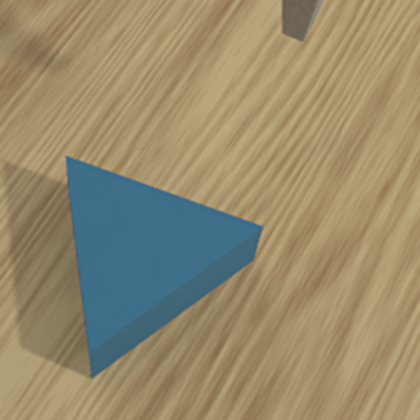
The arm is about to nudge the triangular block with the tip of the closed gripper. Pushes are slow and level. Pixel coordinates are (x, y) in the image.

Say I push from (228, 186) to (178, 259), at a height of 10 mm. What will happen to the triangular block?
It slides, and turns clockwise by about 20° (seen from above).
